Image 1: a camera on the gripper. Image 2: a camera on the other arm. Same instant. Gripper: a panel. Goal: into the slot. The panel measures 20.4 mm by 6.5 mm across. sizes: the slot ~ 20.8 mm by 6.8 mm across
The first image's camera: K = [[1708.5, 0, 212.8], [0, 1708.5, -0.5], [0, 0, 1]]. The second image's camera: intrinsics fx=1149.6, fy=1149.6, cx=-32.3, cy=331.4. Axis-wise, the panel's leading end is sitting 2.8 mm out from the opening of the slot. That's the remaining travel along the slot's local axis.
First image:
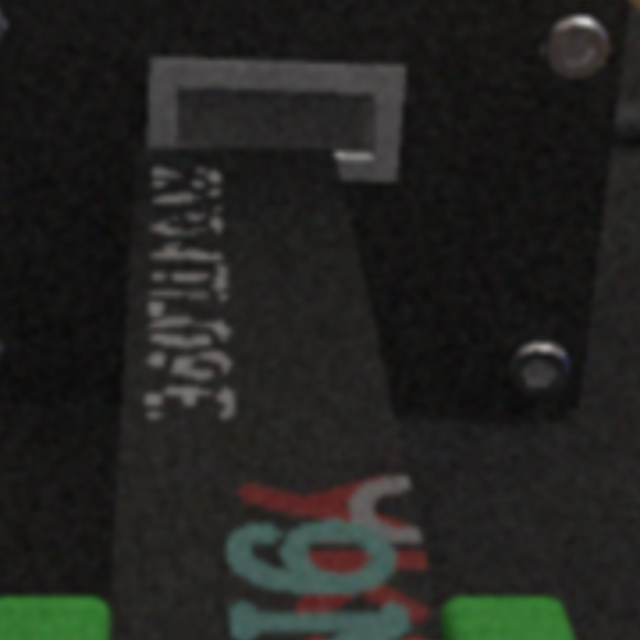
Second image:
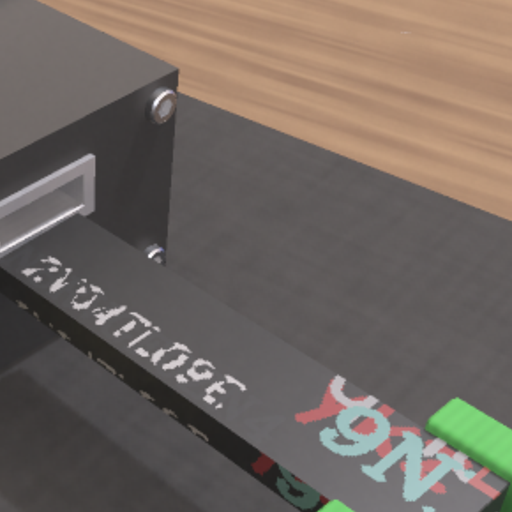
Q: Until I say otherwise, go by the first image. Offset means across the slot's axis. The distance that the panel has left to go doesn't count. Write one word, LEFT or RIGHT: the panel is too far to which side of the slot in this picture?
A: LEFT
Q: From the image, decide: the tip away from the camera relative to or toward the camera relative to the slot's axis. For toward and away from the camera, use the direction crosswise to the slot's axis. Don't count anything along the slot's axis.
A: Away
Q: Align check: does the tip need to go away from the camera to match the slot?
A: No
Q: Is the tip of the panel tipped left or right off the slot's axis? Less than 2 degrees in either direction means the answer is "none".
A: none
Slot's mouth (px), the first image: (275, 122)
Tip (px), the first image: (235, 175)
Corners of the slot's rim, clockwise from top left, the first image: (177, 88), (376, 95), (371, 155), (174, 149)
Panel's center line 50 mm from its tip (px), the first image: (256, 445)
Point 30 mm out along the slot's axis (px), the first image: (293, 252)
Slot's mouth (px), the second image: (42, 212)
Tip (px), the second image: (36, 250)
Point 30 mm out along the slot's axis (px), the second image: (161, 289)
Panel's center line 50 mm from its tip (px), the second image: (247, 392)
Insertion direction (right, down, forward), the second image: [-0.63, -0.49, 0.60]
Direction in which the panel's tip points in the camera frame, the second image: [-0.63, -0.49, 0.60]
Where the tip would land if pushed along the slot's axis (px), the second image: (26, 243)
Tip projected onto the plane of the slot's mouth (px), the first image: (234, 164)
